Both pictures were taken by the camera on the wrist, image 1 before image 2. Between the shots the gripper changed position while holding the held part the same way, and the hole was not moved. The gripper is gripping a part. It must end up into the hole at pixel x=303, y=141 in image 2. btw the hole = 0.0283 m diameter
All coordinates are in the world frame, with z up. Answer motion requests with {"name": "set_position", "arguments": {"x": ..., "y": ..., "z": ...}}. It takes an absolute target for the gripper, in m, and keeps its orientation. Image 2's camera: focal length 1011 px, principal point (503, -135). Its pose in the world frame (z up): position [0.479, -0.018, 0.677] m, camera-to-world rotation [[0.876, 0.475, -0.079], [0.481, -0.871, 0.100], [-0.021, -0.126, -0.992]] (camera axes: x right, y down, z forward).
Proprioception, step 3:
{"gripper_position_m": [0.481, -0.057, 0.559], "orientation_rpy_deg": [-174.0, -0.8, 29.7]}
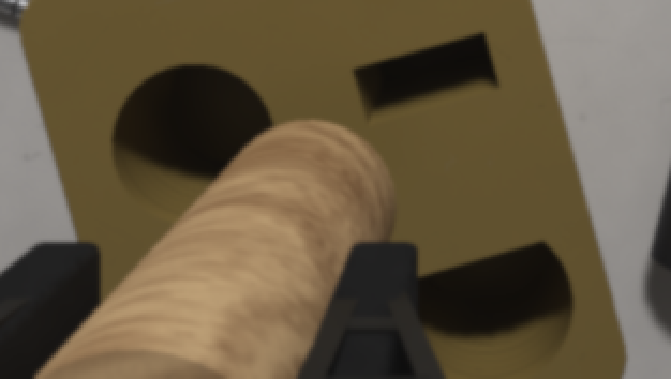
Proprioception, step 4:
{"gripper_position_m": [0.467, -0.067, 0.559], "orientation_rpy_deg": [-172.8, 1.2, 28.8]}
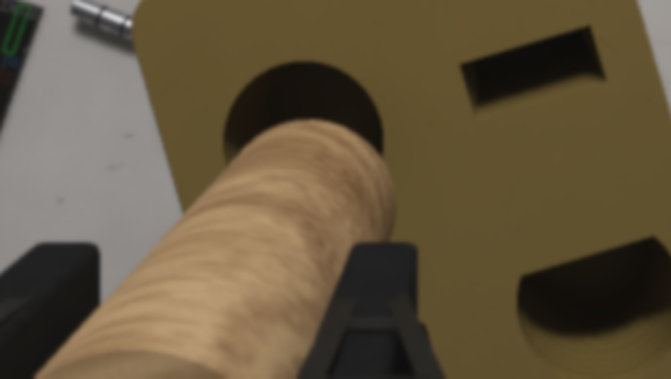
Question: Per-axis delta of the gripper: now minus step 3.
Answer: [-0.014, -0.010, 0.000]
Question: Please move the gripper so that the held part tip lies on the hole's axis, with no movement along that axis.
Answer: {"name": "set_position", "arguments": {"x": 0.461, "y": -0.064, "z": 0.560}}
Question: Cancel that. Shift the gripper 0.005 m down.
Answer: {"name": "set_position", "arguments": {"x": 0.467, "y": -0.067, "z": 0.554}}
